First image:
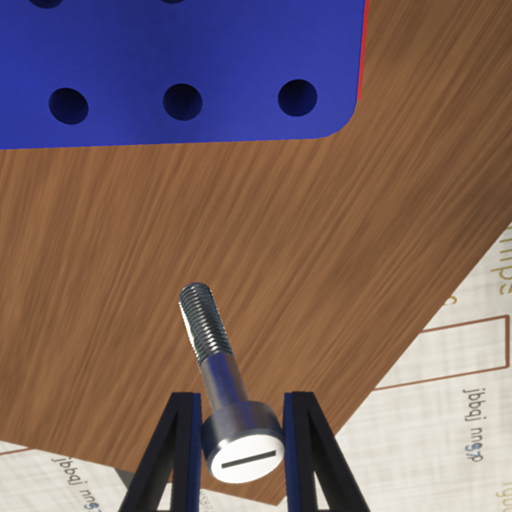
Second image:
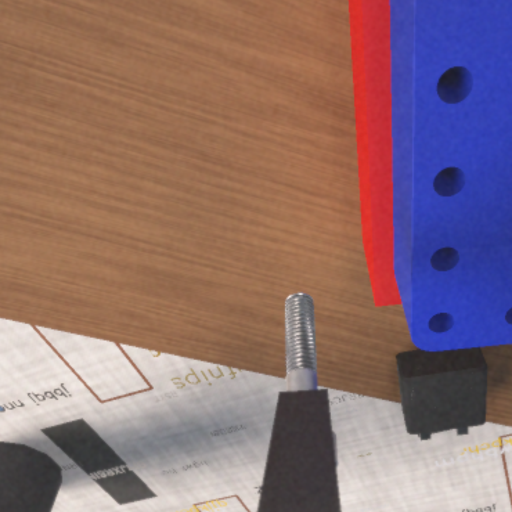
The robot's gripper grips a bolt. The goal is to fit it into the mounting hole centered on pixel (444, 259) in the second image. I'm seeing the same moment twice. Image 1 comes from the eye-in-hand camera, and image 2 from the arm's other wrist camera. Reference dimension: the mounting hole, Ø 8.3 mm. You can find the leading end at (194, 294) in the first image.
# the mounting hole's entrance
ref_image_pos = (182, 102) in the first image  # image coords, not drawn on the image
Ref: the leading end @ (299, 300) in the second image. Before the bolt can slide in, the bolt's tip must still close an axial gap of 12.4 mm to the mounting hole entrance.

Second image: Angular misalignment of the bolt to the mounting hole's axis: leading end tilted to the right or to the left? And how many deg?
3 degrees right
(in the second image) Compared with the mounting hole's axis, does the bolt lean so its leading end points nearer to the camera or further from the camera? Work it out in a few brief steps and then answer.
If it were straight, the bolt would be seen about 38° from end-on
It's seen about 52° from end-on
Its rear end leans 52 - 38 = 14° further from the camera, so its leading end points nearer to the camera
So: Nearer
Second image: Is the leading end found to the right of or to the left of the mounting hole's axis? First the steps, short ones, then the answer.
Leading end at (299, 300), mounting hole at (444, 259)
Gap along the axis ≈ 12.4 mm
Pushed straight in, it lands at (298, 275)
Its miss has a component of 146.2 px to the left
Scale that way ≈ 3.49 px/mm
Offset = 146.2 / 3.49 = 41.9 mm
So: Left
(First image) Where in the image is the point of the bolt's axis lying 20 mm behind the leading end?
(214, 354)
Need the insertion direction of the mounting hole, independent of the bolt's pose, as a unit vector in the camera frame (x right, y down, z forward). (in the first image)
[0.00, -0.62, 0.78]
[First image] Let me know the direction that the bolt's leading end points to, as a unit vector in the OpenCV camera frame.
[-0.26, -0.61, 0.75]
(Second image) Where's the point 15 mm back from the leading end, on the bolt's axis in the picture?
(300, 347)
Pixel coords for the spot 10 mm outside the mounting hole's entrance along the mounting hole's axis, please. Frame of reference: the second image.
(453, 279)
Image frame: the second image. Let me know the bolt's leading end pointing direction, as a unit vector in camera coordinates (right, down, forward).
[-0.03, -0.81, 0.58]
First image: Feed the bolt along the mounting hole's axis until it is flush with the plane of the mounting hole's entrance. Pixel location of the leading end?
(196, 262)
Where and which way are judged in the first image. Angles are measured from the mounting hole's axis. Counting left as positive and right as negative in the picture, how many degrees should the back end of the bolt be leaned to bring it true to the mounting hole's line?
15°
